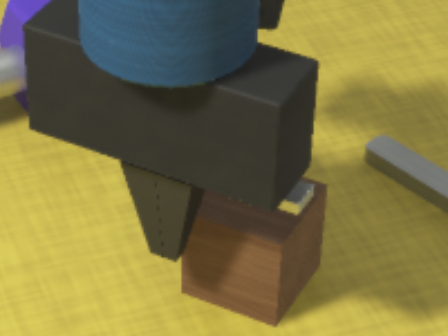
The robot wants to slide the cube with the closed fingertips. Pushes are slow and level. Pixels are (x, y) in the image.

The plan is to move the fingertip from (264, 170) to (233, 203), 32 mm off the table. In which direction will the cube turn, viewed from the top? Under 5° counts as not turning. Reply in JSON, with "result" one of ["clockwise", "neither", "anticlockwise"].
{"result": "anticlockwise"}
